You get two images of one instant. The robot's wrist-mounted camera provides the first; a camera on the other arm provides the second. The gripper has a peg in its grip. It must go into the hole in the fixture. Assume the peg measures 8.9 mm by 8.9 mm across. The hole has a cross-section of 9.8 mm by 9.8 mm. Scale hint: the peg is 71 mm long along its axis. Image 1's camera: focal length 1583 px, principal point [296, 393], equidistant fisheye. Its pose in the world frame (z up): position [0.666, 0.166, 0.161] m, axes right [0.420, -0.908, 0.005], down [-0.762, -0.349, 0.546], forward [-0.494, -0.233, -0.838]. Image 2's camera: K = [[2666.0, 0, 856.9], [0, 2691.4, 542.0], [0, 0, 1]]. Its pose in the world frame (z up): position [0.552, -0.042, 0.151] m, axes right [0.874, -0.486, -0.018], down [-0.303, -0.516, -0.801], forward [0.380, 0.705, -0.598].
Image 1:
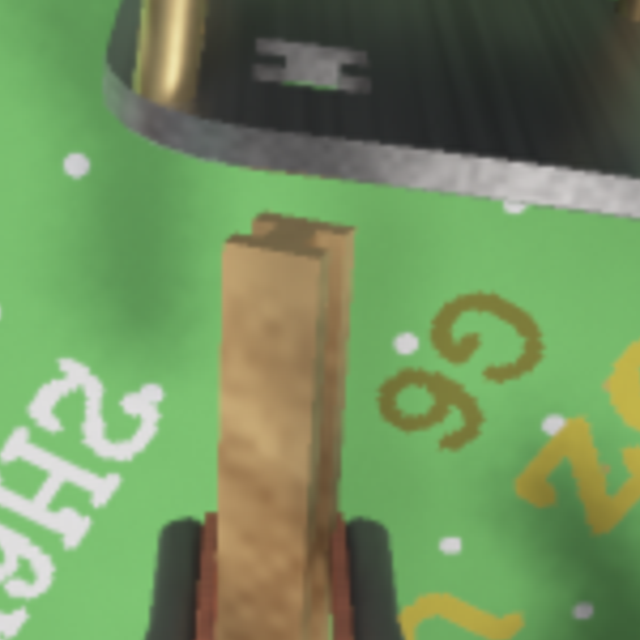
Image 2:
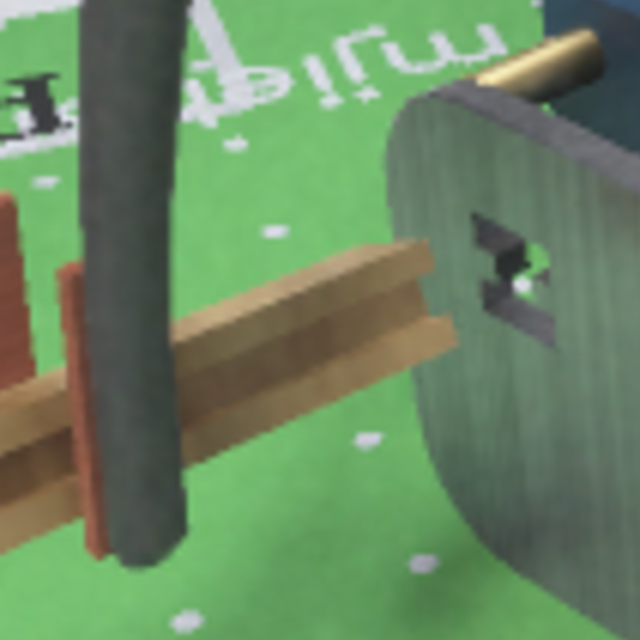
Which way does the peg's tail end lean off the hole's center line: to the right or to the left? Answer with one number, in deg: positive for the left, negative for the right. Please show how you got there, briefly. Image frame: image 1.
Tip at [290, 234]
30 mm back along its center line: [278, 529]
If it were straight, that would be at [249, 506]
The difference has a component of 31.4 px to the right
At about 10.36 px/mm, that's 31.4 / 10.36 = 3.0 mm
Its tail end leans asin(3.0 / 30) = 6° that way, so its tip points to the left
So: -6
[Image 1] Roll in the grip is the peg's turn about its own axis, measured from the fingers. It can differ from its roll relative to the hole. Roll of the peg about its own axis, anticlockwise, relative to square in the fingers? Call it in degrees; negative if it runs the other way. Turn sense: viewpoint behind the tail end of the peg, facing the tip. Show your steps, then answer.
Across its tip, its midline runs from [243, 226] to [338, 242]
Square in the fingers, that would run from [239, 232] to [341, 236]
So it's rolled about 22° anticlockwise
So: 22
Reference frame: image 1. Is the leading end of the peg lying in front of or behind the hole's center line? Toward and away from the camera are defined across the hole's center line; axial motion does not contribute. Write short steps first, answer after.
Image 1: tip at [290, 234], hole at [306, 104]
Image 2: tip at [407, 295], hole at [514, 280]
Let g be the gap along the axis, d the offset away from image 1's camera, and s the offset to the right in image 1
s ≈ 0.3 mm
In image 1 it looks 11.4 mm out along the axis: 0.93 g - 0.38 d = 11.4
In image 2 it looks -2.8 mm across the axis (down is positive): 0.84 d + 0.54 s = -2.8
Solving: g = 10.8 mm, d = -3.5 mm
So: in front
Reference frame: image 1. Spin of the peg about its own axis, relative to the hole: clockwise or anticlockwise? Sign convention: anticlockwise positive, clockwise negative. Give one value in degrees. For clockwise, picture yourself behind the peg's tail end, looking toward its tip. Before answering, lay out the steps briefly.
Across its tip, its midline runs from [243, 226] to [338, 242]
Matched to the hole, that would run from [239, 232] to [341, 236]
So it's rolled about 23° anticlockwise
So: 23
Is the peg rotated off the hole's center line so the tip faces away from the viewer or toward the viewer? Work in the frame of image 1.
away
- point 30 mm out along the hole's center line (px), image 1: [263, 393]
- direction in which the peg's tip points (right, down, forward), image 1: [0.04, -0.90, -0.44]
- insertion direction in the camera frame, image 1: [0.14, -0.83, -0.54]
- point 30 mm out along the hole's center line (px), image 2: [219, 430]
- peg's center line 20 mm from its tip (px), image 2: [214, 378]
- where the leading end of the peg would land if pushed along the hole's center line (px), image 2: [510, 243]
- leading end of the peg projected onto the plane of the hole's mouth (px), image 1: [307, 120]
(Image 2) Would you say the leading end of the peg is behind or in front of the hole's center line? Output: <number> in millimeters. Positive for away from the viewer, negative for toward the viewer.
-2.2
